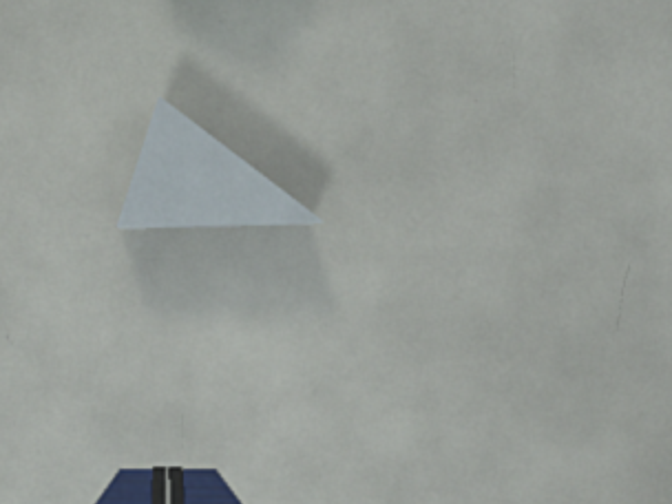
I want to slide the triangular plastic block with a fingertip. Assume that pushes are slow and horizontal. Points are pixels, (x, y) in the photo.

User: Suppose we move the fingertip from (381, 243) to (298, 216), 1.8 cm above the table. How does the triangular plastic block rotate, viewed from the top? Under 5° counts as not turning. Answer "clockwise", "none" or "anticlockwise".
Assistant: none
